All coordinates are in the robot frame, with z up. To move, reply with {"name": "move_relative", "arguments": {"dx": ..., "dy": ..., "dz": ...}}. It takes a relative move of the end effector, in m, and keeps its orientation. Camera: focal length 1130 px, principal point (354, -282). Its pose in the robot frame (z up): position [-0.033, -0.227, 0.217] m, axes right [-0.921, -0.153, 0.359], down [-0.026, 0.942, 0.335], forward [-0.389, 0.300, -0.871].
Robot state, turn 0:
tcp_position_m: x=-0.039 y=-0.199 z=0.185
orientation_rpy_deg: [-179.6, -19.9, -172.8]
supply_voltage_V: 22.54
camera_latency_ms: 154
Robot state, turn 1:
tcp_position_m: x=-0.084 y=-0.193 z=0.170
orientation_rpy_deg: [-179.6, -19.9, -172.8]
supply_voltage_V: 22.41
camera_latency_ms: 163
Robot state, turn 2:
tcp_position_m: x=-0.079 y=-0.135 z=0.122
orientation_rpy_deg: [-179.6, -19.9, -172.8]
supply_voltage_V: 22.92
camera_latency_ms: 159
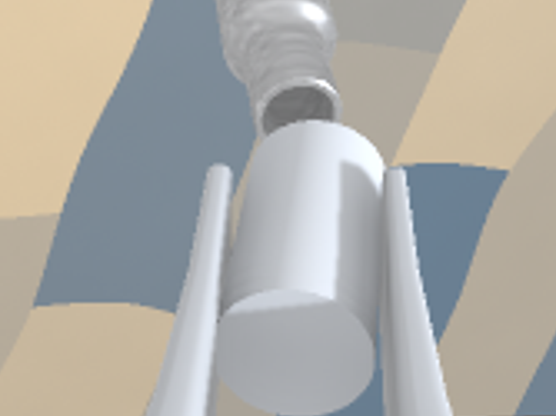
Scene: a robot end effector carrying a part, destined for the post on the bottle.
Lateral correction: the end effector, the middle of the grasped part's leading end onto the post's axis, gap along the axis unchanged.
{"name": "move_relative", "arguments": {"dx": 0.001, "dy": 0.001, "dz": 0.000}}
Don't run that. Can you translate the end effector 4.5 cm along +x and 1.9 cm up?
{"name": "move_relative", "arguments": {"dx": 0.045, "dy": 0.000, "dz": 0.019}}
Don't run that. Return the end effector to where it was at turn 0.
{"name": "move_relative", "arguments": {"dx": 0.040, "dy": -0.064, "dz": 0.063}}
